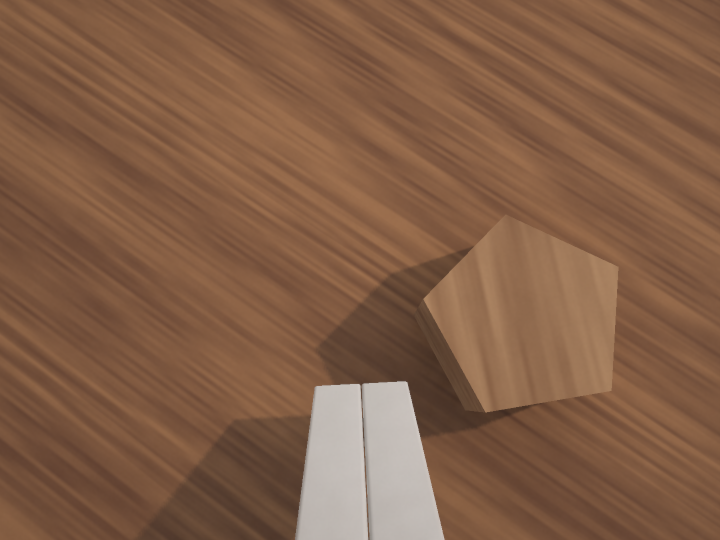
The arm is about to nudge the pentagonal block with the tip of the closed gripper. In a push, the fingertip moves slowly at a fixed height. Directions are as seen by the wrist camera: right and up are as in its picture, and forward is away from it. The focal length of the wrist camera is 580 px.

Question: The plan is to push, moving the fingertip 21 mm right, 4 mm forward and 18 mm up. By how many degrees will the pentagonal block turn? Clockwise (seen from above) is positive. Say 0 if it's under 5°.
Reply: 22

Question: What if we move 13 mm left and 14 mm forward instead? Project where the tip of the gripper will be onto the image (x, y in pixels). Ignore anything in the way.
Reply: (304, 392)
